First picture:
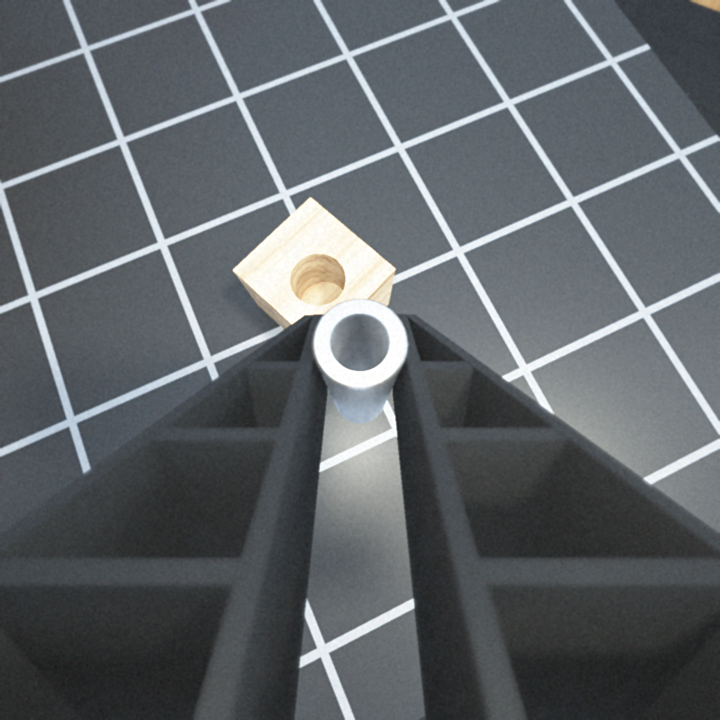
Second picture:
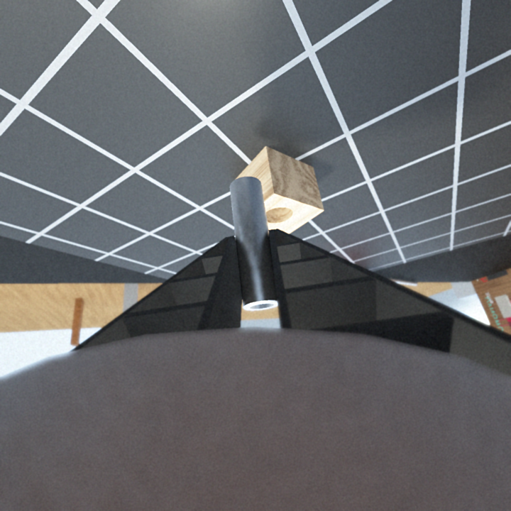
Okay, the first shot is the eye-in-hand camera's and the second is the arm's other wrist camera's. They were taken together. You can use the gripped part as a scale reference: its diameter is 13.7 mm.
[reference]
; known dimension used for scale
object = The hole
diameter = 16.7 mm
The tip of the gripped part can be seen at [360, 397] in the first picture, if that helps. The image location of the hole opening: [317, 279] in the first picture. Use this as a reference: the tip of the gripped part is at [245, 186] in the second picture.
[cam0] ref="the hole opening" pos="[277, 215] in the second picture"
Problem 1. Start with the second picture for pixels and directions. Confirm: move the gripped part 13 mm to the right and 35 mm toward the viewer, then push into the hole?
No. That move goes the wrong way. Shift the gripped part 13 mm to the right and 35 mm away from the viewer. Then push it straight in.
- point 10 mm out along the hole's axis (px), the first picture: [314, 264]
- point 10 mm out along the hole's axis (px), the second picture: [280, 231]
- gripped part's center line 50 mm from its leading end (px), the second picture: [261, 300]
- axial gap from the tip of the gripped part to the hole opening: 4 mm
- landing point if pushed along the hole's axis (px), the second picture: [244, 179]
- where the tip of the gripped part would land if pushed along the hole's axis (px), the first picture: [360, 399]
